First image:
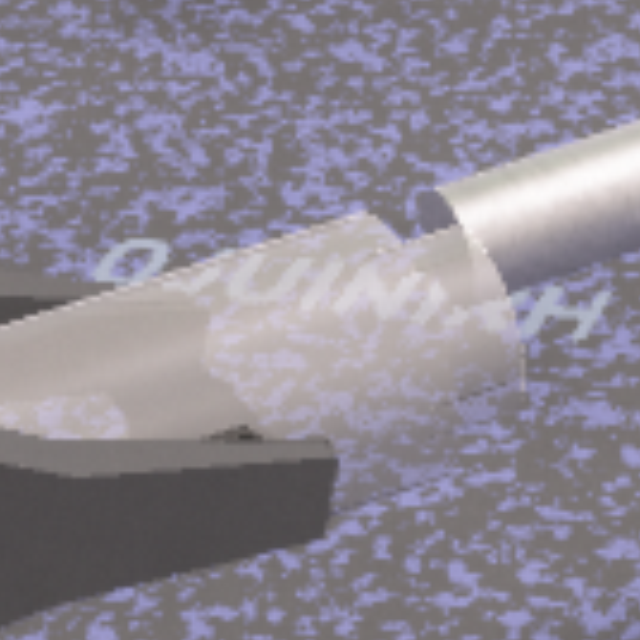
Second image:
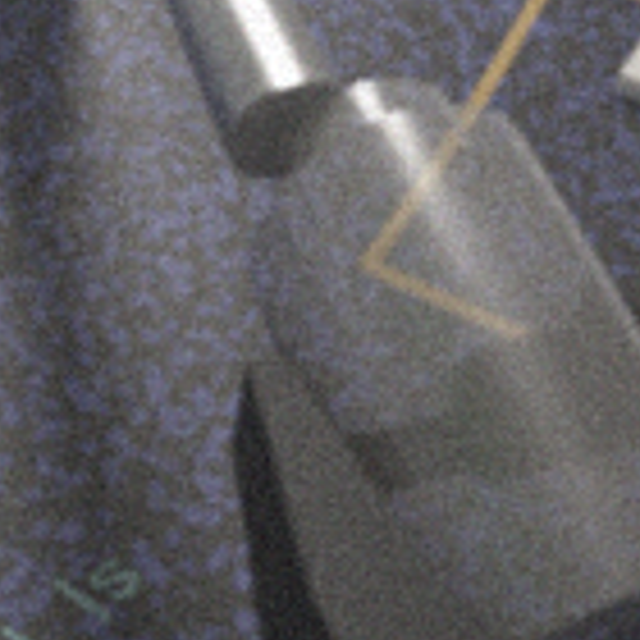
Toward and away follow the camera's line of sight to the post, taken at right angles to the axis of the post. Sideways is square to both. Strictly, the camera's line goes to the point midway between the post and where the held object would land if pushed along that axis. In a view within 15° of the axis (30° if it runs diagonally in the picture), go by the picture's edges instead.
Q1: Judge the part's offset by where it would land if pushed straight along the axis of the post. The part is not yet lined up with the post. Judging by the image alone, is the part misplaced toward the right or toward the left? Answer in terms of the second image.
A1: Toward the right

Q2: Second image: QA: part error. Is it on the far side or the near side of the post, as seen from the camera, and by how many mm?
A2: Far side, 8 mm

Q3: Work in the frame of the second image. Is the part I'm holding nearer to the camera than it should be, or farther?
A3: It's farther than it should be.

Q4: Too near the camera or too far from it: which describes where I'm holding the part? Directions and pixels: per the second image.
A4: Too far from it.
